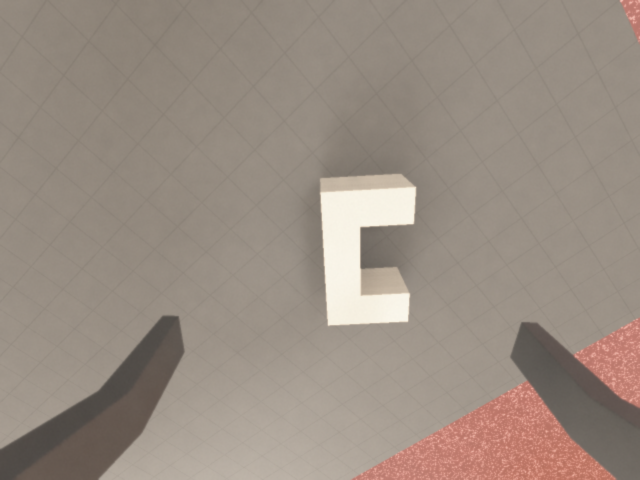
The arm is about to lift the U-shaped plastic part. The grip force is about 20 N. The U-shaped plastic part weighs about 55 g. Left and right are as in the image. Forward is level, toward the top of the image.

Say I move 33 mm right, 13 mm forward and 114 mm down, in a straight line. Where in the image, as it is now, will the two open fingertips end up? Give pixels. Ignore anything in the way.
(313, 182) and (467, 186)

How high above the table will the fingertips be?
-10 mm

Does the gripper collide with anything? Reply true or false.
true

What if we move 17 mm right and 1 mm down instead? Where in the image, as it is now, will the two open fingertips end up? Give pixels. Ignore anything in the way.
(248, 332) and (577, 337)

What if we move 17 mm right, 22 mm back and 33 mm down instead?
(269, 324) and (499, 328)
